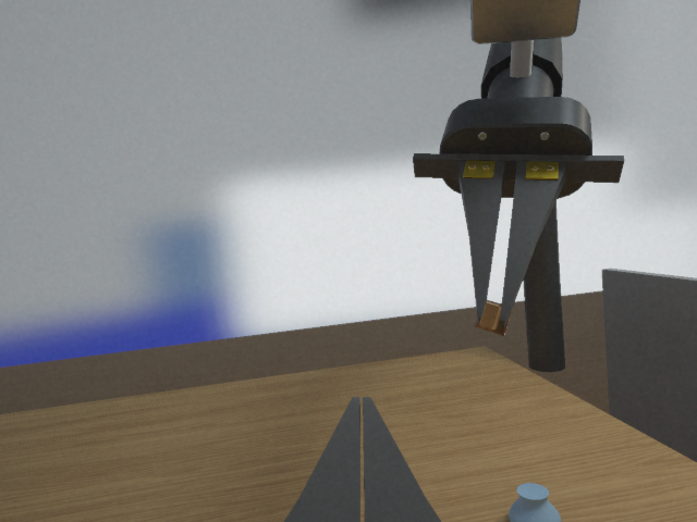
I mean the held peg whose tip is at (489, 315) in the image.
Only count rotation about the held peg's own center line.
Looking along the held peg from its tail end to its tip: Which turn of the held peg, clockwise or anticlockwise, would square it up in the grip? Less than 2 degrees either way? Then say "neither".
clockwise

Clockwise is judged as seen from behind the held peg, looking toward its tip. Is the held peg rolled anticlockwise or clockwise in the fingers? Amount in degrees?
anticlockwise, 11 degrees

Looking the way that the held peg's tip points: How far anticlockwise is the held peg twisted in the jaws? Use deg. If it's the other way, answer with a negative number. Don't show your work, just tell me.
11

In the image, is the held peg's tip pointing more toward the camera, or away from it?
toward

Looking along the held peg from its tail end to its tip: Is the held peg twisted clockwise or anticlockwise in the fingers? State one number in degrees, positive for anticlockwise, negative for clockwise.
11
